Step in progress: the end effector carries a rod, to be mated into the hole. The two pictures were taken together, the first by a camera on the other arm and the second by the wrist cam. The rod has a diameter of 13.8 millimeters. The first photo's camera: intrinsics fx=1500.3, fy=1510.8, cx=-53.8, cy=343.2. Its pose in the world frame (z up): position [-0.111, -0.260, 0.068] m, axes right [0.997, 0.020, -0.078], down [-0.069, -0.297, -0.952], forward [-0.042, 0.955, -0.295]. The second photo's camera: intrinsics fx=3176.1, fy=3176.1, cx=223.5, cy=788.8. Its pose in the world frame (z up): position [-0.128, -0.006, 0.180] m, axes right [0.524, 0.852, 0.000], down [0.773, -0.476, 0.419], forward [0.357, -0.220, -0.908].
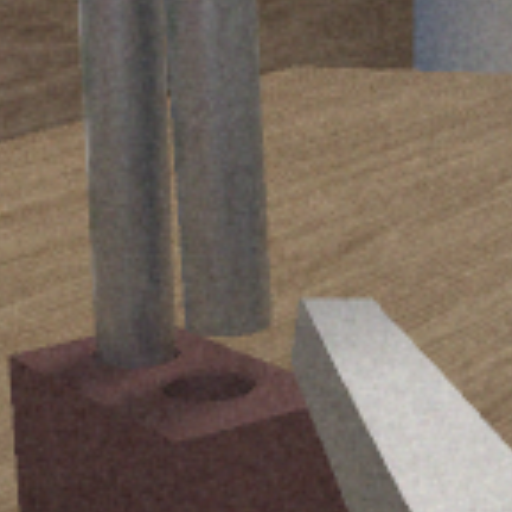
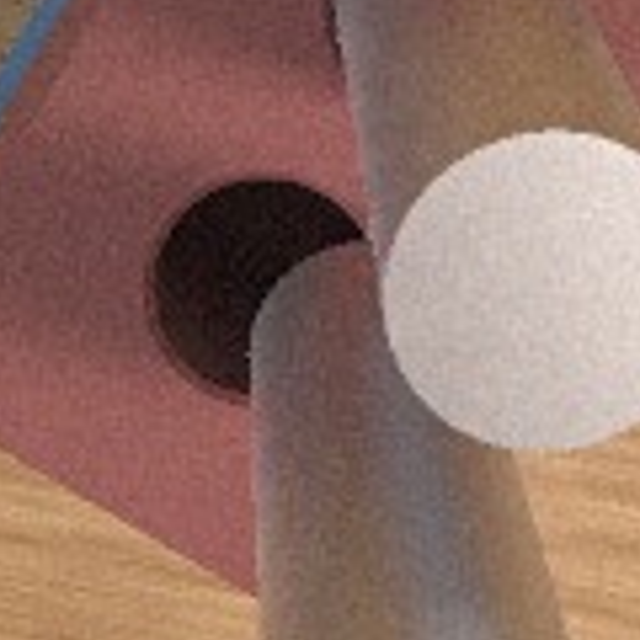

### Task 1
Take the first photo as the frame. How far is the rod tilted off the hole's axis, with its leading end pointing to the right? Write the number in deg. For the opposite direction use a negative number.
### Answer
+2
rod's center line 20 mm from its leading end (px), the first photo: [221, 201]

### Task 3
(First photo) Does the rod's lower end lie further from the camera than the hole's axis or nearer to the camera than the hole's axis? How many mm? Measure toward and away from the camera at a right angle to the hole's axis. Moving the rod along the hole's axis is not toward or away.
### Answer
further, 4.7 mm
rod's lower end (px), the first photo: [228, 324]
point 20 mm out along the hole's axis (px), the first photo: [202, 263]
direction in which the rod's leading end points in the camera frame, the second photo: [0.00, -0.39, 0.92]
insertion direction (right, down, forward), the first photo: [0.08, 0.95, 0.30]

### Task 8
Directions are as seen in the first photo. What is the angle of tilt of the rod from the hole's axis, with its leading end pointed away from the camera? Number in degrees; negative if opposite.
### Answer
-1
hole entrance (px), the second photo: [265, 291]
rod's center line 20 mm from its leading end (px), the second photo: [380, 452]
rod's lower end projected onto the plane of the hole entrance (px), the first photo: [229, 375]
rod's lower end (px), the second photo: [364, 356]
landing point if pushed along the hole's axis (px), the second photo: [358, 315]
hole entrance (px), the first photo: [206, 385]

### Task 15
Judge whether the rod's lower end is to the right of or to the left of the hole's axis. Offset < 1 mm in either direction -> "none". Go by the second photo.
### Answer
right

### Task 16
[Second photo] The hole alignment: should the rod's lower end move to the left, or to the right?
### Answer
left
